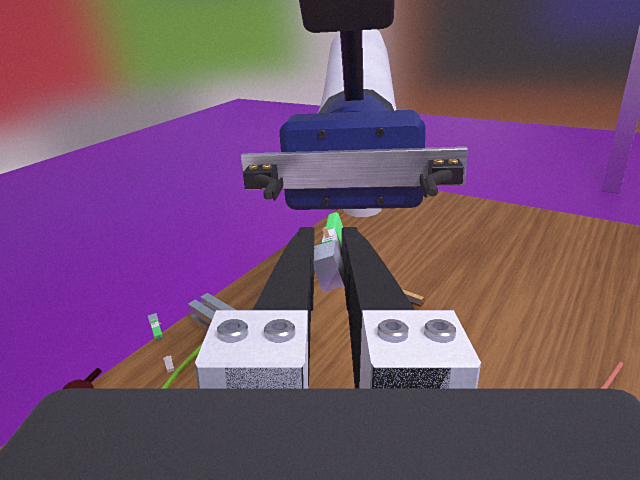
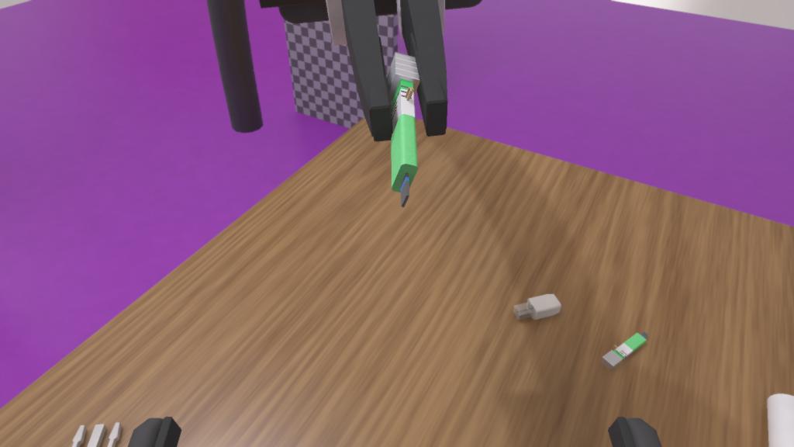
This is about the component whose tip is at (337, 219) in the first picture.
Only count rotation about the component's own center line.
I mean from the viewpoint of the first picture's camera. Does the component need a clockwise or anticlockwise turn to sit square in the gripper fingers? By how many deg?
20° clockwise
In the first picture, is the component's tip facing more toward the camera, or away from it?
away
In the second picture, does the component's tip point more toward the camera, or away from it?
toward
